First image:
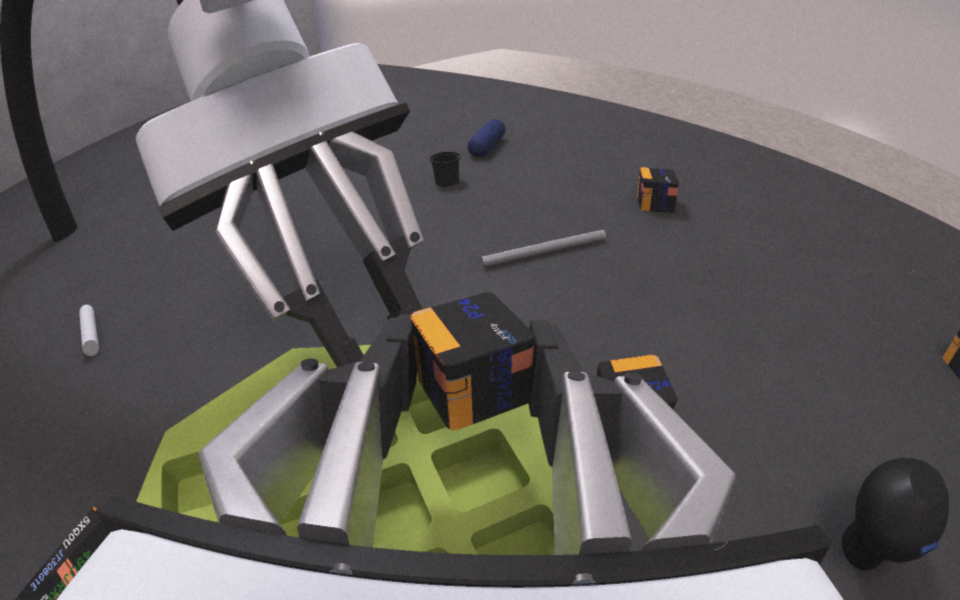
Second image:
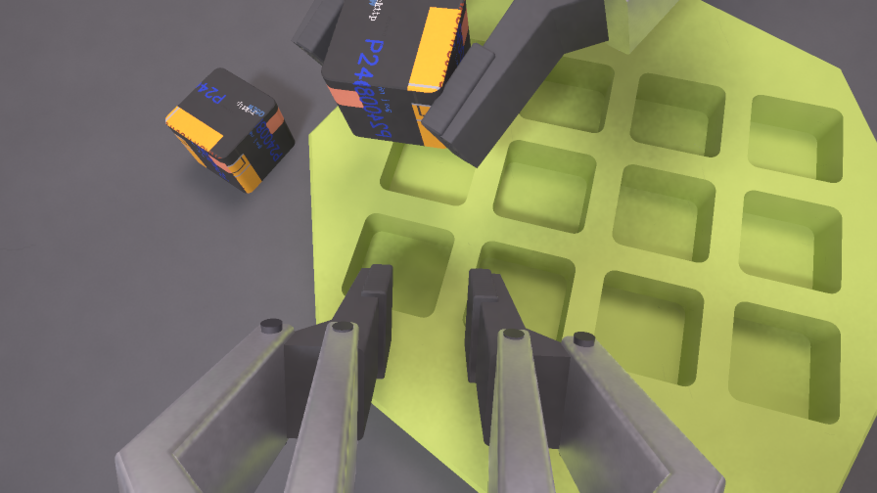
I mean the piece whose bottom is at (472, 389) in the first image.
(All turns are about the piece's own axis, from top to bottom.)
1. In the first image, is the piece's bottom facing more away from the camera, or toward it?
Away
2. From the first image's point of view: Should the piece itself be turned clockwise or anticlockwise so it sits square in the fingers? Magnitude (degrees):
27° clockwise
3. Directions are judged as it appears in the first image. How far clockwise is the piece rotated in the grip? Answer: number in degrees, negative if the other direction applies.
-27
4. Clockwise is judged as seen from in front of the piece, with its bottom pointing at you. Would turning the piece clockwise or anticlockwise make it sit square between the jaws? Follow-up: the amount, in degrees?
27° anticlockwise
